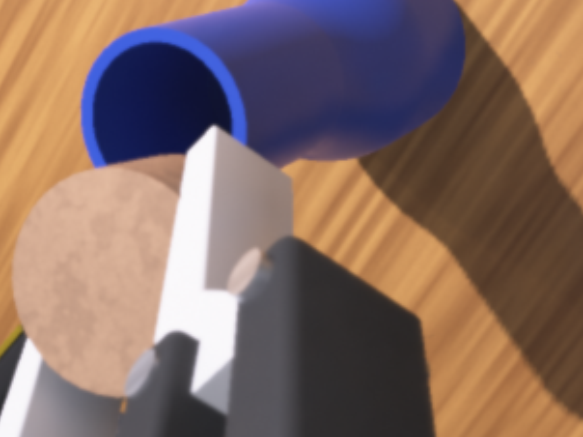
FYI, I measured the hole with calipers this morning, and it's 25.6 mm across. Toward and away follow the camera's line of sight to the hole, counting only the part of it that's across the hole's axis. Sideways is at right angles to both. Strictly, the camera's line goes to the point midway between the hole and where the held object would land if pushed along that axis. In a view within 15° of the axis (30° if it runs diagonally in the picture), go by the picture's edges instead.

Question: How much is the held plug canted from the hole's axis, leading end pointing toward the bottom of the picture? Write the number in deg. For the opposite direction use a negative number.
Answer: 2

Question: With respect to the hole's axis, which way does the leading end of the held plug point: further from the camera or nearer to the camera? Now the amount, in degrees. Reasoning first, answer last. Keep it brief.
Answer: If it were straight, the held plug would be seen about 33° from end-on
It's seen about 24° from end-on
Its tail end leans 33 - 24 = 9° nearer to the camera, so its leading end points further from the camera
So: further, 9 degrees

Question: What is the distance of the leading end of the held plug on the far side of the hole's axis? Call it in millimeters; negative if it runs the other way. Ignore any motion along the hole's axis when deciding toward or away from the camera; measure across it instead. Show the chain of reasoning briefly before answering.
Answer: Leading end at (227, 225), hole at (160, 122)
Gap along the axis ≈ 5.7 mm
Pushed straight in, it lands at (245, 215)
Its miss has a component of 39.6 px nearer to the camera
Scale that way ≈ 5.54 px/mm
Offset = 39.6 / 5.54 = 7.1 mm
So: -7.1

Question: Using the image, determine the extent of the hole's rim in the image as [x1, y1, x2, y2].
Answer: [92, 41, 233, 203]

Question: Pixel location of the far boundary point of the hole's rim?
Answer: (100, 152)

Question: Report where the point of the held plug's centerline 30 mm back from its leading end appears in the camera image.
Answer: (138, 269)

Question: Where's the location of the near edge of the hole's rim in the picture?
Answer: (224, 91)

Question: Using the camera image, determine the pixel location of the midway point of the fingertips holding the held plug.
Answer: (161, 247)

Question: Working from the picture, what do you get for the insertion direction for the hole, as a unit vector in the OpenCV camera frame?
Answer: [0.40, -0.09, 0.91]

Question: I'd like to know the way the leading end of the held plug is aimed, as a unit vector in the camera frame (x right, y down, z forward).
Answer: [0.28, 0.02, 0.96]

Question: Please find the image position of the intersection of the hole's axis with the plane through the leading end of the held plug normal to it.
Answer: (140, 130)
